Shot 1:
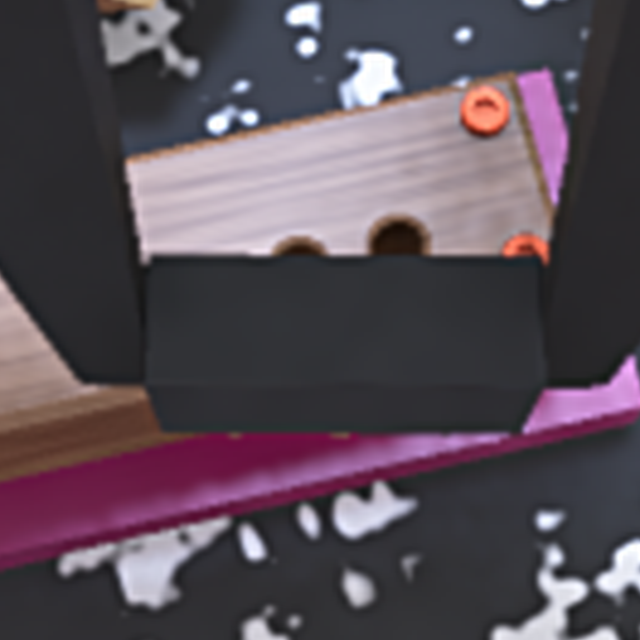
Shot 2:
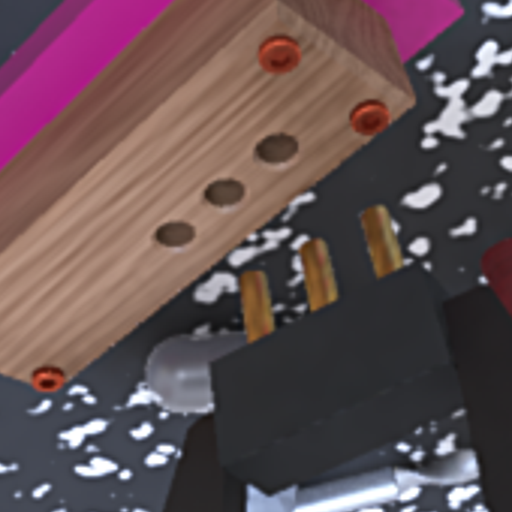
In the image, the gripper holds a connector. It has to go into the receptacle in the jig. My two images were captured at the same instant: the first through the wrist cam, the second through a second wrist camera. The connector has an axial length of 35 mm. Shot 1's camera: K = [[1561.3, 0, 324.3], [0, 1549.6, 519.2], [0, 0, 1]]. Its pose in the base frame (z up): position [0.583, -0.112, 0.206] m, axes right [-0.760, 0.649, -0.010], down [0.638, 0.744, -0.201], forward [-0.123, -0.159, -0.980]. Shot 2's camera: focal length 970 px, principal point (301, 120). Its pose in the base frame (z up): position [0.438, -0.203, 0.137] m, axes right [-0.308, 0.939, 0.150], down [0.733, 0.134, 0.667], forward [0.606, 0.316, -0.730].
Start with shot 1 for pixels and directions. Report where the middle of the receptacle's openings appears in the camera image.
(299, 266)
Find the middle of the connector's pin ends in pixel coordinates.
(340, 416)
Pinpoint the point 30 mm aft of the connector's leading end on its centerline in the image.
(343, 334)
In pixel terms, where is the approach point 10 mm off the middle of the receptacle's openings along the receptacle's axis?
(297, 234)
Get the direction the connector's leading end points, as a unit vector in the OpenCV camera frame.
[0.00, 0.20, 0.98]
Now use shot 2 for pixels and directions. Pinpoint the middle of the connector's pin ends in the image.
(312, 248)
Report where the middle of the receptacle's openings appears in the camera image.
(225, 196)
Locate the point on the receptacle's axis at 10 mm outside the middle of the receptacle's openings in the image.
(231, 244)
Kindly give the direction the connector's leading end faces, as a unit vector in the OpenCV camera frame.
[-0.16, -0.66, 0.73]
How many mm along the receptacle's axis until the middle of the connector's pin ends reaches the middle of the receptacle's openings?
1.3 mm
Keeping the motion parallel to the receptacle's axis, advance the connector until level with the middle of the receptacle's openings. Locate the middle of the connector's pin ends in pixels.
(311, 242)
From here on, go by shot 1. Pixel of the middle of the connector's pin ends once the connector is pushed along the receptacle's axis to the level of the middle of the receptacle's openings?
(340, 419)
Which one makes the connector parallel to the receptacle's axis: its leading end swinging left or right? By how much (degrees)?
Right, 0.6°
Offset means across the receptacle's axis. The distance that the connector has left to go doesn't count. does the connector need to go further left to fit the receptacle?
yes
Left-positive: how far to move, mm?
4.0 mm
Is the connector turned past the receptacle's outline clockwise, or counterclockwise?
clockwise
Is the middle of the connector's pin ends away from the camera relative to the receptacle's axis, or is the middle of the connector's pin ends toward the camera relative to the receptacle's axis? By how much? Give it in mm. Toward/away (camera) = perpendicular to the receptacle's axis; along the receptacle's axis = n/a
Toward, 18.9 mm
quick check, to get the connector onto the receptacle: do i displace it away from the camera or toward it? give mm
away from the camera, 18.9 mm
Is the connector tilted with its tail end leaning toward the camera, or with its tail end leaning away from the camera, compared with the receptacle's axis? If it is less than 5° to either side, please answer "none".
none
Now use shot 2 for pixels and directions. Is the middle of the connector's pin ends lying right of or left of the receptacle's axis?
Right
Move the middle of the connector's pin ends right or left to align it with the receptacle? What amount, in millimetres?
Left, 12.5 mm
